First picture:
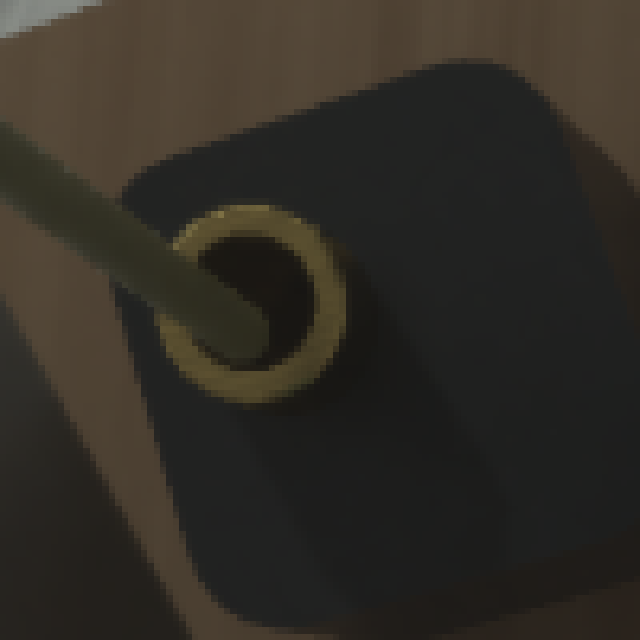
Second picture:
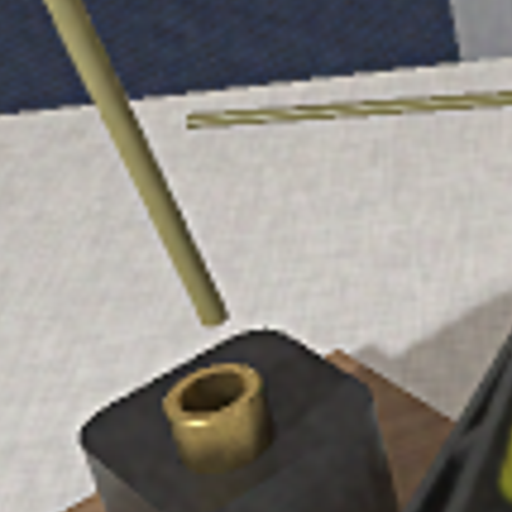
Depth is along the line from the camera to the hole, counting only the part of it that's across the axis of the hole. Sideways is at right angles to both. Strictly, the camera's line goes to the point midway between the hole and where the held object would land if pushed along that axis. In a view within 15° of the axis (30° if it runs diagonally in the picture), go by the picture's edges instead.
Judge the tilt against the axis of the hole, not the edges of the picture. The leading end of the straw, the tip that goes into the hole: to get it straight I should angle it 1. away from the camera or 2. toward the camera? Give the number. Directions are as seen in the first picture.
1

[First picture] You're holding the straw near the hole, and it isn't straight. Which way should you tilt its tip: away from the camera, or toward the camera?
away

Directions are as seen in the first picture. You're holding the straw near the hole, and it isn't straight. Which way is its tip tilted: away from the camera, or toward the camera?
toward

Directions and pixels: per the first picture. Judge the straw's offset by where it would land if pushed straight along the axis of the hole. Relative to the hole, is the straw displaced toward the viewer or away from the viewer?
Toward the viewer

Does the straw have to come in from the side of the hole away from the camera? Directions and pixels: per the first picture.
No

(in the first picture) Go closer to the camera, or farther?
Farther.

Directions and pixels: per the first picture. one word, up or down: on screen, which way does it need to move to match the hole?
up

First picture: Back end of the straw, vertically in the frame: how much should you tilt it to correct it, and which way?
5.1°, down
